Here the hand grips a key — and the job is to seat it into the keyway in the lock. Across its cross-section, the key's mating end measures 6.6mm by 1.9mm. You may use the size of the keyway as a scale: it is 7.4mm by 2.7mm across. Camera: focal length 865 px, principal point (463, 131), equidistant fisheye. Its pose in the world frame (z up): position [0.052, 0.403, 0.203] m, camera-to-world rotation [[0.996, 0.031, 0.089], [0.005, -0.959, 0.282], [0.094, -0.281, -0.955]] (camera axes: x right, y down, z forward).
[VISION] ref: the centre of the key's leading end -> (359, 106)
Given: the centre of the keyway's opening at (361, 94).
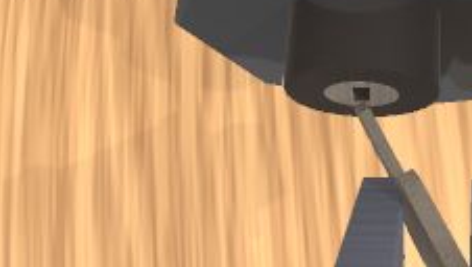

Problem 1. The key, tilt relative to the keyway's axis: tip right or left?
left
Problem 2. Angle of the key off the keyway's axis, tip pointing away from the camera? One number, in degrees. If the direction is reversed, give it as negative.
17
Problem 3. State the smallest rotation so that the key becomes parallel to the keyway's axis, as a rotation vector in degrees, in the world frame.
[15, 0, -27]
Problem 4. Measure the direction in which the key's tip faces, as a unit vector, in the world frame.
[-0.44, 0.86, -0.25]
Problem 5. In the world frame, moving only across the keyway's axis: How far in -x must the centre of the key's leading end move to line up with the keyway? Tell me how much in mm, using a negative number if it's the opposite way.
0
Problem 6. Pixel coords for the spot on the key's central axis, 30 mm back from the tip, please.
(440, 257)
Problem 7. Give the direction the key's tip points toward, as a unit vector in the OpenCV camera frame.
[-0.46, -0.77, 0.44]
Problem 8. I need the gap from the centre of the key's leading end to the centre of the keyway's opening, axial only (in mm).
2 mm
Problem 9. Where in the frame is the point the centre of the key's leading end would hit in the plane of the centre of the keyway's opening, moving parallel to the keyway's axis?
(360, 94)
